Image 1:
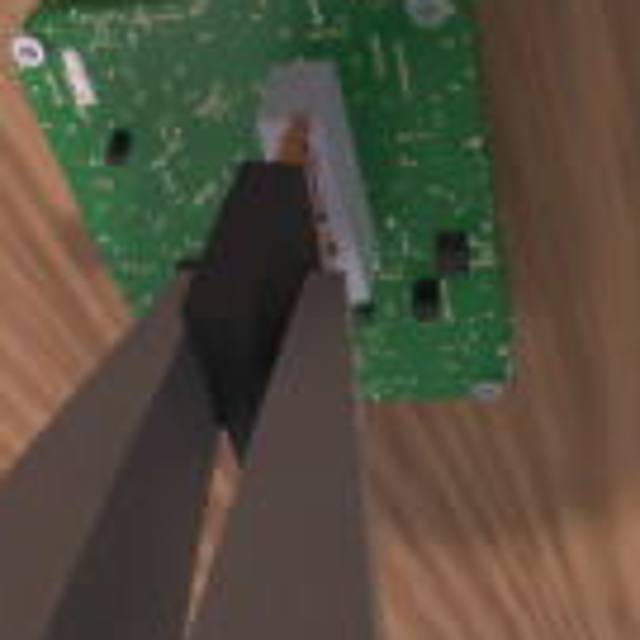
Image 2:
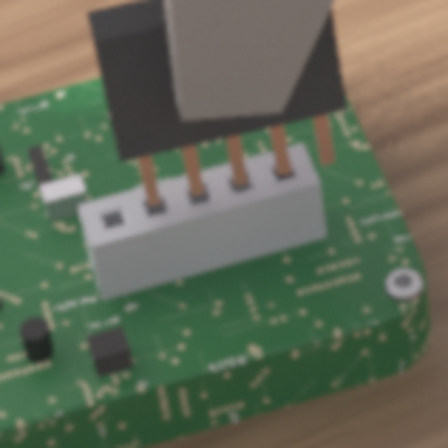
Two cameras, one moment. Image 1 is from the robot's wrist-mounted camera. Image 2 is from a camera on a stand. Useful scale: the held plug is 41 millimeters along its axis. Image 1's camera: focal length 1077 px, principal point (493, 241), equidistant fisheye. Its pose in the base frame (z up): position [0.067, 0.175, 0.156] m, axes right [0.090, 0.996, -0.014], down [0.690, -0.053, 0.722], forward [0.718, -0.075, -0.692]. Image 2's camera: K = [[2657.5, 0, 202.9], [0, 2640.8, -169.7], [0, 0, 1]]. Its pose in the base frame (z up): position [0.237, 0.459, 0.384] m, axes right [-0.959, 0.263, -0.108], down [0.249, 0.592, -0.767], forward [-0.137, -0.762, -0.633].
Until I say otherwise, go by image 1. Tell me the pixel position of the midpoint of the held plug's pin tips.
(316, 196)

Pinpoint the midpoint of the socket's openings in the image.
(316, 218)

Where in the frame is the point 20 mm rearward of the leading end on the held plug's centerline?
(283, 292)

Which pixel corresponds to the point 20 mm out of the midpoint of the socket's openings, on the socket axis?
(299, 310)

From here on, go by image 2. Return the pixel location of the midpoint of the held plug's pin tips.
(240, 180)

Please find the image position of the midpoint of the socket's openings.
(198, 194)

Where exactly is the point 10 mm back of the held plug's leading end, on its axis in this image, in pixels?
(232, 137)

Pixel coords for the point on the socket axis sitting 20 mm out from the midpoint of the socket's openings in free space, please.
(186, 117)

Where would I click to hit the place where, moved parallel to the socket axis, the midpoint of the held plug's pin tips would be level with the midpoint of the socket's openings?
(242, 190)

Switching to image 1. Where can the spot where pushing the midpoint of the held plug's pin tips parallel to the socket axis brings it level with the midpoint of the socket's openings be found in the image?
(318, 184)

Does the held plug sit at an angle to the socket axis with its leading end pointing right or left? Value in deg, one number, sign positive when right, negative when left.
6

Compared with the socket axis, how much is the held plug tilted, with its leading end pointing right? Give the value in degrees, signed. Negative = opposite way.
6

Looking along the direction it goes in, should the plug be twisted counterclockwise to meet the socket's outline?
Yes.

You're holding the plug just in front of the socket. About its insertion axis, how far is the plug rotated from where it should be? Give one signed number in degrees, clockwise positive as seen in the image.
+4°

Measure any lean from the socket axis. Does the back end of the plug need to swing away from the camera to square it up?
No

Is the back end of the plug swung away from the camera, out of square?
Yes

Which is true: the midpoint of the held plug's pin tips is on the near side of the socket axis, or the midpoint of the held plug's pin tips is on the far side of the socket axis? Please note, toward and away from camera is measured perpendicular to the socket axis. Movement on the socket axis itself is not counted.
Near side
